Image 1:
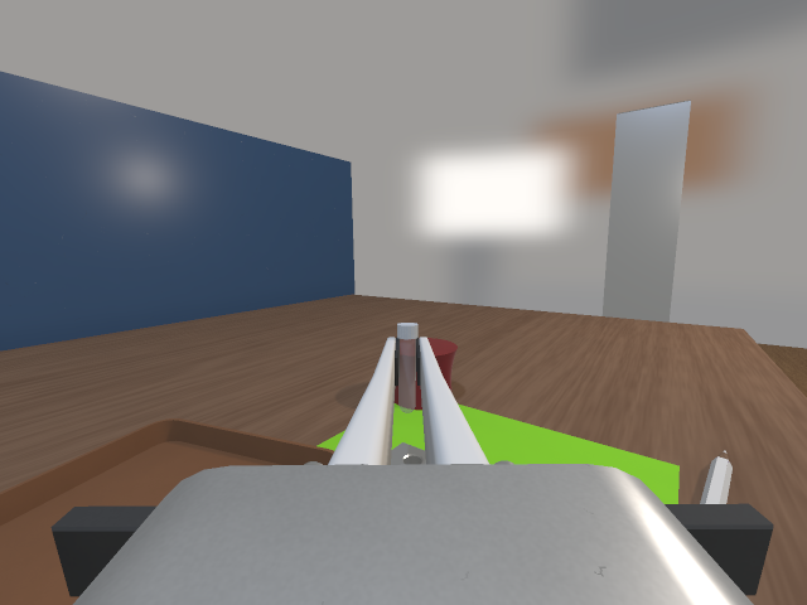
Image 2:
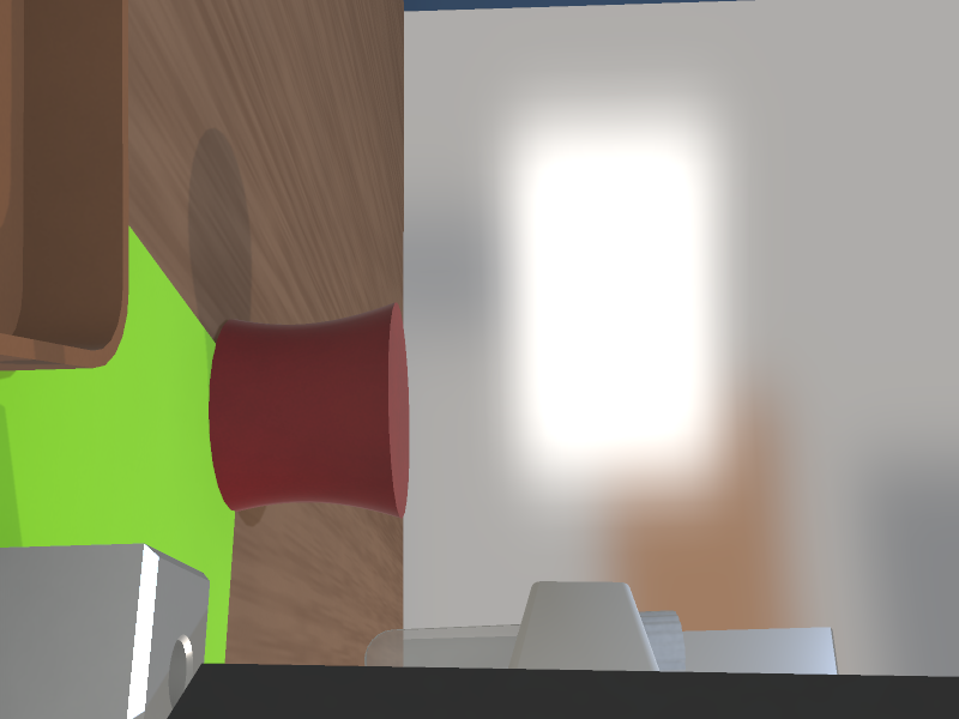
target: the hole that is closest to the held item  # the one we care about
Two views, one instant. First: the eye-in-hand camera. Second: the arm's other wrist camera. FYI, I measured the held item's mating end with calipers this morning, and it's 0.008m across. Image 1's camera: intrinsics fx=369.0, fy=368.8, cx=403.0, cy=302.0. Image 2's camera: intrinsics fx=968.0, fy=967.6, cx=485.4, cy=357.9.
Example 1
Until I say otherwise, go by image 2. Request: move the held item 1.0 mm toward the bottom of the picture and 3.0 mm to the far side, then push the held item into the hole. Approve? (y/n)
No. Tilt the held item's back end 2.5° to the near side, pivoting on its tip. Then make that move, and slide it straight in.
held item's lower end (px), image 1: (407, 412)
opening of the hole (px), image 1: (412, 459)
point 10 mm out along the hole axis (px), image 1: (412, 441)
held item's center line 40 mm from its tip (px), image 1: (407, 331)
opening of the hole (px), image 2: (181, 673)
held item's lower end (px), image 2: (365, 660)
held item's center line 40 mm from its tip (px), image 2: (651, 648)
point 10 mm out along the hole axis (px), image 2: (252, 671)
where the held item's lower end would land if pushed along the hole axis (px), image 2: (175, 666)
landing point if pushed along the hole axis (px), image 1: (407, 461)

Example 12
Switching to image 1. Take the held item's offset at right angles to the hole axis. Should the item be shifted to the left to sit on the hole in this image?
No

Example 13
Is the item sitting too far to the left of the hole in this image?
Yes
